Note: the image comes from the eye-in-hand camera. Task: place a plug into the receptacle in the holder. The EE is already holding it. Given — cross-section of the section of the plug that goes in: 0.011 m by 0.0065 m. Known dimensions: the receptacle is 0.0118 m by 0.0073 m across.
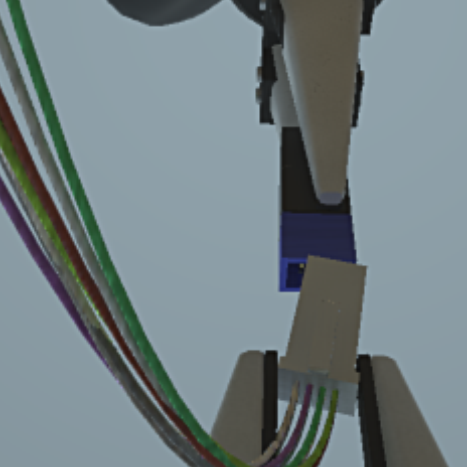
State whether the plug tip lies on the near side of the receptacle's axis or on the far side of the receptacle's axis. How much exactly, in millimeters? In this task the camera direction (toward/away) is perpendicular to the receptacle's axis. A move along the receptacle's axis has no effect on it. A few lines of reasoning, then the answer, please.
Tip at x=336, y=272, receptacle at x=317, y=276
Gap along the axis ≈ 1.6 mm
Pushed straight in, it lands at x=335, y=265
Its miss has a component of 9.5 px to the near side
Scale that way ≈ 3.46 px/mm
Offset = 9.5 / 3.46 = 2.7 mm
Answer: 2.7 mm to the near side

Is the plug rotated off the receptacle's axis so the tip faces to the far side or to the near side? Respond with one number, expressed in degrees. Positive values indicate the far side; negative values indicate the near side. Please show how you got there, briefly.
If it were straight, the plug would be seen about 53° from end-on
It's seen about 44° from end-on
Its tail end leans 53 - 44 = 9° to the near side, so its tip points to the far side
Answer: 9

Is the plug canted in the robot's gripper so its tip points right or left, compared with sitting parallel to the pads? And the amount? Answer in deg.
11° right

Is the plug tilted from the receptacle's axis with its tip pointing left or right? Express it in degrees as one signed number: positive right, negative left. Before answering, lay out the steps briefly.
Tip at x=336, y=272
20 mm back along its center line: x=320, y=365
If it were straight, that would be at x=344, y=379
The difference has a component of 23.5 px left
At about 6.21 px/mm, that's 23.5 / 6.21 = 3.8 mm
Its tail end leans asin(3.8 / 20) = 11° that way, so its tip points right
Answer: 11

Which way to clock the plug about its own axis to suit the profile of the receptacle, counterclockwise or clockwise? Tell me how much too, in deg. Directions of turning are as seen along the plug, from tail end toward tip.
1° clockwise

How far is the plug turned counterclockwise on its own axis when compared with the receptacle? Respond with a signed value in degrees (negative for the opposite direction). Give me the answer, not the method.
1

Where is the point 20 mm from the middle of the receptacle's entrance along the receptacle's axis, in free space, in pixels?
x=322, y=380

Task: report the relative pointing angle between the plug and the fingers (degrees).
12
